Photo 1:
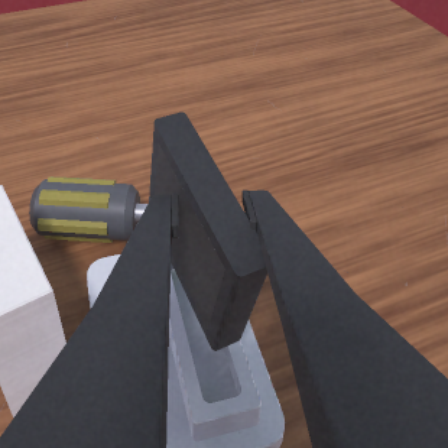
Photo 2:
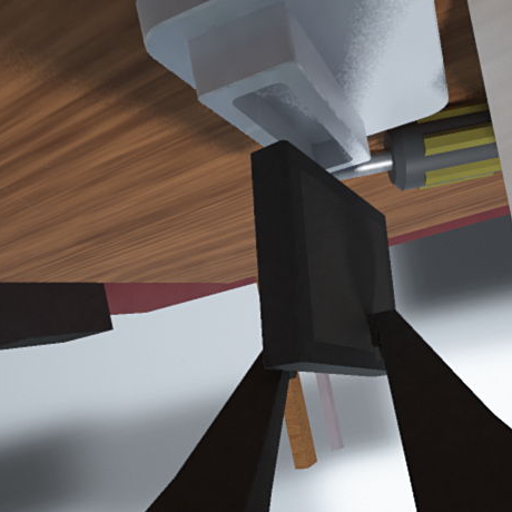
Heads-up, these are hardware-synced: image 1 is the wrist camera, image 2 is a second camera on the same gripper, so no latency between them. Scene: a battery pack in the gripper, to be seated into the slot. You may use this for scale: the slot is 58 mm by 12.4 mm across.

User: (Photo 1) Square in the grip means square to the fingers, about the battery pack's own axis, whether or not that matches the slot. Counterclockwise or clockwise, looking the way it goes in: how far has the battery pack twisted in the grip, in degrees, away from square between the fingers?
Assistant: counterclockwise, 23 degrees

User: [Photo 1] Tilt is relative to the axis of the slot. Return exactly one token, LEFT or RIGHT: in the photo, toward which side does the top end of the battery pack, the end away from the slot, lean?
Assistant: RIGHT

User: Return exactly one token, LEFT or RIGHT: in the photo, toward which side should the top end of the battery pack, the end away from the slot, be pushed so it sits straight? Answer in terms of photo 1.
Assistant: LEFT

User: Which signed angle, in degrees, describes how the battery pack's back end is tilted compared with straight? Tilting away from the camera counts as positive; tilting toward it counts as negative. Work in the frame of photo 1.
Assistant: -11°

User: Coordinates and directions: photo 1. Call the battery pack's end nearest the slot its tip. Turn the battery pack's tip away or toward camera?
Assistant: toward

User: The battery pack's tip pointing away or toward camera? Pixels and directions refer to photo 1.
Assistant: away

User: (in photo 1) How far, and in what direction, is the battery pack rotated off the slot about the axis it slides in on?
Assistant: 12 degrees counterclockwise

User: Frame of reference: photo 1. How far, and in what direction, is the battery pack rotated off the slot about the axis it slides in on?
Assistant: 12 degrees counterclockwise

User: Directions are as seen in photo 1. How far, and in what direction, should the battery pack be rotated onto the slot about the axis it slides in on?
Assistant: 12 degrees clockwise

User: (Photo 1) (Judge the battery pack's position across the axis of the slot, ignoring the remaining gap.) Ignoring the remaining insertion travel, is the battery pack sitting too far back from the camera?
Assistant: Yes.

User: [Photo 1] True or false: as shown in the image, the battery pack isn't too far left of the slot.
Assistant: False

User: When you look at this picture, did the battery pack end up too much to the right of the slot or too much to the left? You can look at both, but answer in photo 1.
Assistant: left
